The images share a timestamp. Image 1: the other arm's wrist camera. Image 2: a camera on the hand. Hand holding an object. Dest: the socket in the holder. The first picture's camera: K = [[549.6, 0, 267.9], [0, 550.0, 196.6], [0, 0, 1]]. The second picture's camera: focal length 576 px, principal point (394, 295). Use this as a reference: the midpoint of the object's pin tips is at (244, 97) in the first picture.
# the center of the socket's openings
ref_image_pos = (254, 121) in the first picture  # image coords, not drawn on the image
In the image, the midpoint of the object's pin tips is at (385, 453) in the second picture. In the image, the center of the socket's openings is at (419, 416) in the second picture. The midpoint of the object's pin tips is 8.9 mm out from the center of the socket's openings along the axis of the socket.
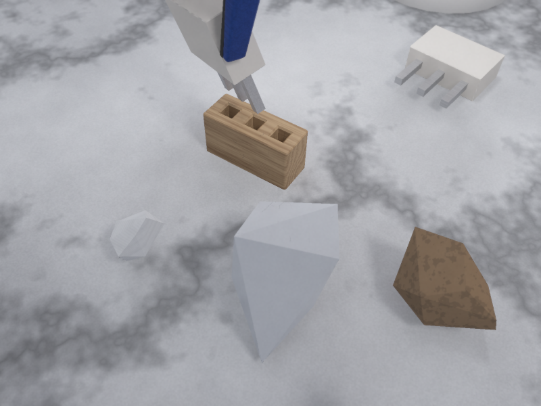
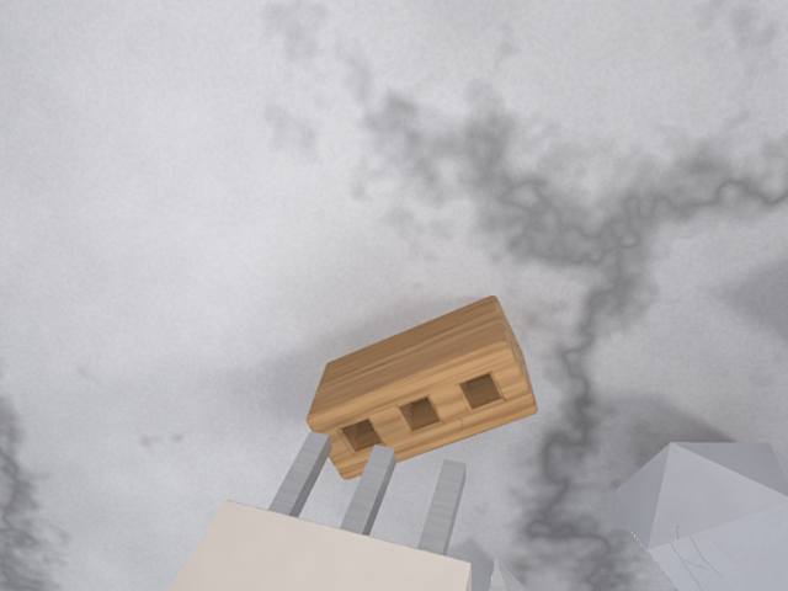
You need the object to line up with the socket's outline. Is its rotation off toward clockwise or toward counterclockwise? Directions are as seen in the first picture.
It's off toward clockwise.
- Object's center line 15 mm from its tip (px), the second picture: (354, 533)
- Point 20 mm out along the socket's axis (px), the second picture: (414, 494)
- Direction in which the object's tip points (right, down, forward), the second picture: [0.31, -0.59, 0.75]
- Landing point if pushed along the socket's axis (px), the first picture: (244, 115)
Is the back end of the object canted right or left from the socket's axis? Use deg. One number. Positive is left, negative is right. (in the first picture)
+20
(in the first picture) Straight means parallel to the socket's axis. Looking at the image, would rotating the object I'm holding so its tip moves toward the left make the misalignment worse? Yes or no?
No
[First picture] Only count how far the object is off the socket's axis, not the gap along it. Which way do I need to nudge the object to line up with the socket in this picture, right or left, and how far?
Right, 3.9 mm
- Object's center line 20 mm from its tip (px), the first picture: (224, 54)
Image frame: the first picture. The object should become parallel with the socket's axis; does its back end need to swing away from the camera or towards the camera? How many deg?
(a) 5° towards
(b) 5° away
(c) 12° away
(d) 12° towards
a
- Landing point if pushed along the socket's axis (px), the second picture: (390, 422)
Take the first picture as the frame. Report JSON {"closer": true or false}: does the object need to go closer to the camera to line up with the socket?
{"closer": true}
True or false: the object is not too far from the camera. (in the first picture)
False
